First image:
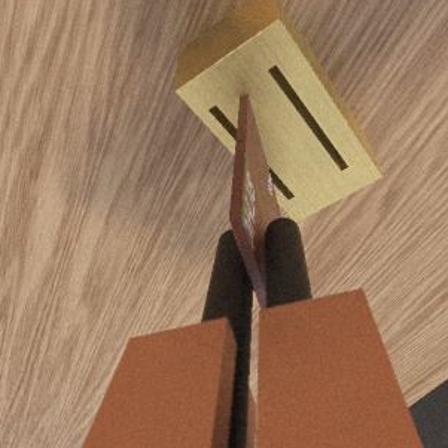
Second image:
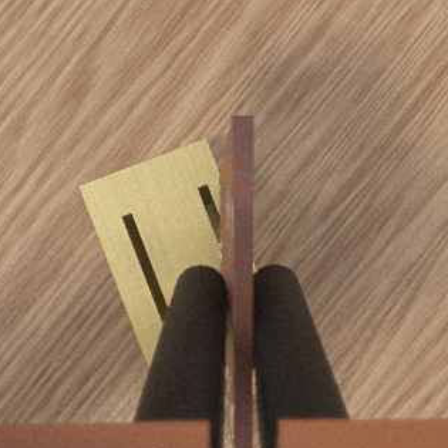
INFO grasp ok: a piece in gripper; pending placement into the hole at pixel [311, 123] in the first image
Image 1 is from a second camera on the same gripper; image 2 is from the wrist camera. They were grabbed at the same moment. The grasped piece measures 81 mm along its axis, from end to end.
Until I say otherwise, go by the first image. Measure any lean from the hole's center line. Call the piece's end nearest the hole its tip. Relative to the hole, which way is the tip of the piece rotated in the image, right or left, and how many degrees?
Right, 3 degrees
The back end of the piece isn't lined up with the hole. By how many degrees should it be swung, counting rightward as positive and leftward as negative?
+3°
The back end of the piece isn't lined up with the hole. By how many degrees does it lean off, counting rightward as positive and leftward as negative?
-3°
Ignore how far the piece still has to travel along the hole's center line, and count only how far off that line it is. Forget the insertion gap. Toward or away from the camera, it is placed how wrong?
Too far away from the camera
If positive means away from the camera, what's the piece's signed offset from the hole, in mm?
+9.9 mm
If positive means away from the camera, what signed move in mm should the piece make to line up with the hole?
-9.9 mm
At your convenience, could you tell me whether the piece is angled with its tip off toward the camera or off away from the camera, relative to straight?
Away
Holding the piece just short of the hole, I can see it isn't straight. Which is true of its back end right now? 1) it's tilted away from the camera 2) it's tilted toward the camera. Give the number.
2
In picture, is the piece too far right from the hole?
No
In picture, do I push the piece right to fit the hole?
Yes
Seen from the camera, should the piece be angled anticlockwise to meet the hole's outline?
Yes
